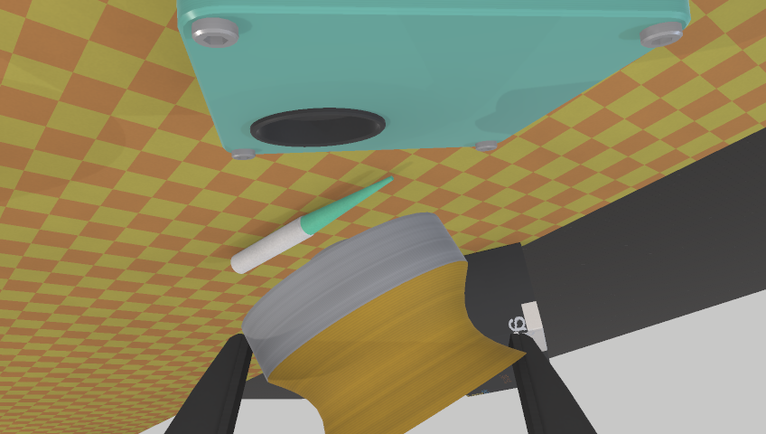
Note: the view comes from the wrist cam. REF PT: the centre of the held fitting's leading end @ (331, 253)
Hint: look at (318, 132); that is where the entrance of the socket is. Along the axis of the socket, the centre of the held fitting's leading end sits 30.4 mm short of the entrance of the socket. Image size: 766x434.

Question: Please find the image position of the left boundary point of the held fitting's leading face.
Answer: (306, 266)
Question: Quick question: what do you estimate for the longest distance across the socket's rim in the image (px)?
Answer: 119 px
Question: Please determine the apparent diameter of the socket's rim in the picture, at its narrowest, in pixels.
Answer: 29 px
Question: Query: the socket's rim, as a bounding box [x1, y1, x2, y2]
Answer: [258, 115, 378, 145]
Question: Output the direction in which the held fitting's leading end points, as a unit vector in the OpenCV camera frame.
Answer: [-0.50, -0.82, 0.28]
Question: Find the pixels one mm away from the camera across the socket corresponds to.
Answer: 1.0
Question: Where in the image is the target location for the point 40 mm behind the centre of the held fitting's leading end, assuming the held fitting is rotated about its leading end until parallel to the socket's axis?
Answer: (341, 408)
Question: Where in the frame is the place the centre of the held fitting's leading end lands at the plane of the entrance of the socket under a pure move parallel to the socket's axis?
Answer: (323, 141)
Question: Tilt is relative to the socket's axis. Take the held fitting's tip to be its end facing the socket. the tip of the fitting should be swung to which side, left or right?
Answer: right
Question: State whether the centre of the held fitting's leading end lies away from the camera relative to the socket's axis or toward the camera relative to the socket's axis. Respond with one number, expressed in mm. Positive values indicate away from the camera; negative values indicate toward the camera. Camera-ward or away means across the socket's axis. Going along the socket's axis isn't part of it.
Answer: 10
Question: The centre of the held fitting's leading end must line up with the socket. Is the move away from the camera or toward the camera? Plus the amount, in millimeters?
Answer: Toward, 10 mm
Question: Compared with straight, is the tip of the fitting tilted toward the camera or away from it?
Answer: The tip is tilted 16° away from the camera.
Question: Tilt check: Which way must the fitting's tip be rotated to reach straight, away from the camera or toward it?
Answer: The tip must be rotated 16° toward the camera.
